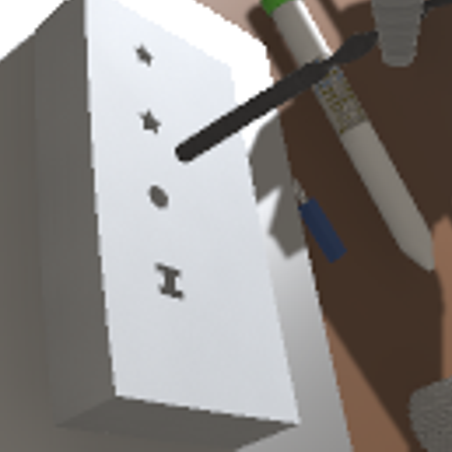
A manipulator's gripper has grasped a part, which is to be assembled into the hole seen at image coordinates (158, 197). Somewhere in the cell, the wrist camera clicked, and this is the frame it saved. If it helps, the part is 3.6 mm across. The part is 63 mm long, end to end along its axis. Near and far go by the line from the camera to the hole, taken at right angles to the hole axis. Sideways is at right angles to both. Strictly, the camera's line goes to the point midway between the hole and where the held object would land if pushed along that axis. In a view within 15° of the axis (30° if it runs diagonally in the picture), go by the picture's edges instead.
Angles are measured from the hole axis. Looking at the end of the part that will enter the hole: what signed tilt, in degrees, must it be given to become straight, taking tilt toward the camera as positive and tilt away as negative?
5°
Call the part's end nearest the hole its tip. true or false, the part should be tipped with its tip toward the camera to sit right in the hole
true
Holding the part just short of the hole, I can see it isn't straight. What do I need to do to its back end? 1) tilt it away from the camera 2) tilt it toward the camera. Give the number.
1
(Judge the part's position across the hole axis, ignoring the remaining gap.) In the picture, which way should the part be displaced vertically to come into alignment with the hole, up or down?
Down
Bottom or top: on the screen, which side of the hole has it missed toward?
top
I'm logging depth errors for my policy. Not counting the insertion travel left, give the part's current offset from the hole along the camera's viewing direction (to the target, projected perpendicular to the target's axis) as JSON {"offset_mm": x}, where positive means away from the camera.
{"offset_mm": -7}
